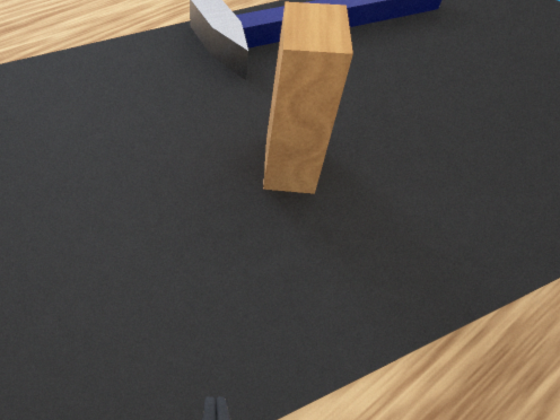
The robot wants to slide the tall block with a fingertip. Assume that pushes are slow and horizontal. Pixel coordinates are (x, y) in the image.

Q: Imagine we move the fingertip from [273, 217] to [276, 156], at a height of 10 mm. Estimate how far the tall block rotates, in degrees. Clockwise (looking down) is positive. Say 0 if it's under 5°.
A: 16
